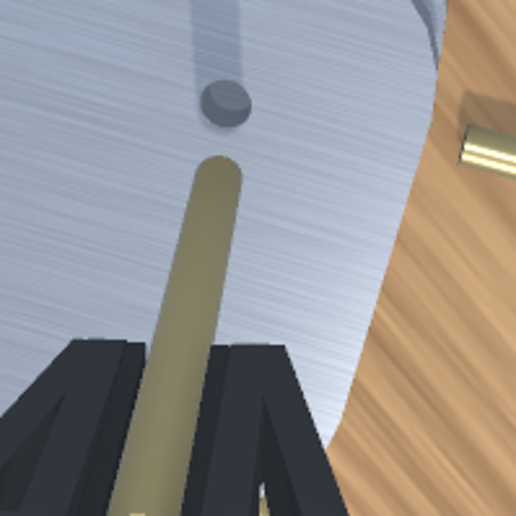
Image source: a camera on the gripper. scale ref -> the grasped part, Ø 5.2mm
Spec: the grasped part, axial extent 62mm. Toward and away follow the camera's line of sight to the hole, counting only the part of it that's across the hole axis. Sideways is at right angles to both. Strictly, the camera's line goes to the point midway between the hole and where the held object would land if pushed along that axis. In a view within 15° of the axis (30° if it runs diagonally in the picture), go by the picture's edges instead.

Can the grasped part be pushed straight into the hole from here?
No. Swing the grasped part's rear end 4° left and 6° away from the camera, pivoting on its tip. Move the grasped part 0.26 cm left and 0.57 cm towards the camera. Then slide it straight in.
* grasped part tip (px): (218,178)
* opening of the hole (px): (225,104)
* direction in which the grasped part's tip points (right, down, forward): [0.00, -0.22, 0.98]

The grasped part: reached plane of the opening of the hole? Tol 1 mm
no
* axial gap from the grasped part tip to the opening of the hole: 0.51 cm
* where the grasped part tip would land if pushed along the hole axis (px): (227,157)
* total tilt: 8°
